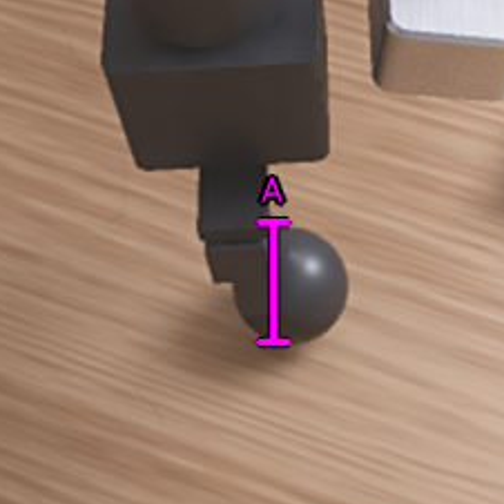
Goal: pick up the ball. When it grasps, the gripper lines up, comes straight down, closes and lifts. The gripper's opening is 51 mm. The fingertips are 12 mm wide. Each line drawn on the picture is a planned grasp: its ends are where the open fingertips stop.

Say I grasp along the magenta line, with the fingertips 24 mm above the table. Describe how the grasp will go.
It's held firmly, and lifts cleanly.
